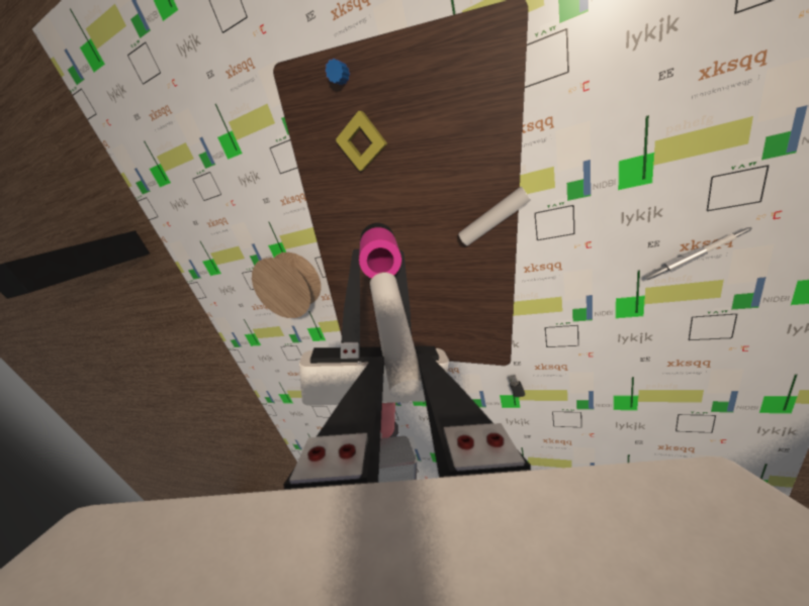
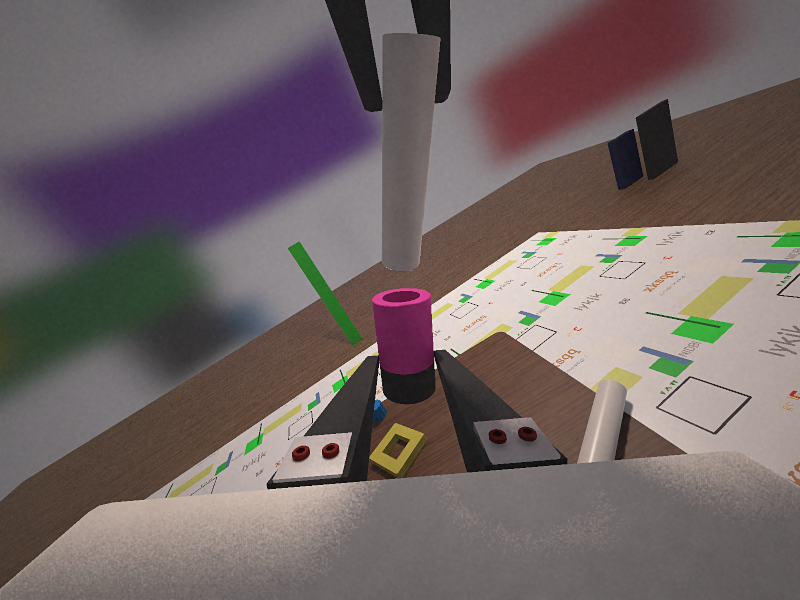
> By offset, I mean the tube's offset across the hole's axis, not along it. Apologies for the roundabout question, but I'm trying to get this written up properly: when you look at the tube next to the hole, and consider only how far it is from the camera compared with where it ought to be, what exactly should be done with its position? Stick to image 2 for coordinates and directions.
Move it farther from the camera
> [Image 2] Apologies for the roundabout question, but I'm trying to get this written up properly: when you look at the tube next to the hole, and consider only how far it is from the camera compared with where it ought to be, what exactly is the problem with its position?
It's too close to the camera
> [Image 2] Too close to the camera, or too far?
Too close.
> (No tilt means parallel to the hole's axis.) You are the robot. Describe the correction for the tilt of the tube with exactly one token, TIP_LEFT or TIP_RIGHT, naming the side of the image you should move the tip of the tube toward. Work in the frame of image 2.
TIP_RIGHT
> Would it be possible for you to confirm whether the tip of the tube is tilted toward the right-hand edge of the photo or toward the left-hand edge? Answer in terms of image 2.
It is tilted toward the left-hand edge.
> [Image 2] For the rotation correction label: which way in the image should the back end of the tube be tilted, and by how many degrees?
Left, 7°
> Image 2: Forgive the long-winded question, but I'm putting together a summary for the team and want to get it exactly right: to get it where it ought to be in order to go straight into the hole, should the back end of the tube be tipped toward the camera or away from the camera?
Away
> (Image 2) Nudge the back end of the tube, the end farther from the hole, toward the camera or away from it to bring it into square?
Away from it
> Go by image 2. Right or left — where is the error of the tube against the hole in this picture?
Right
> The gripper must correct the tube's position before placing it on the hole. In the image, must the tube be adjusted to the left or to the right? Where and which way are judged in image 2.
To the left
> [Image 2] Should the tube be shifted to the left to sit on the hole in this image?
Yes
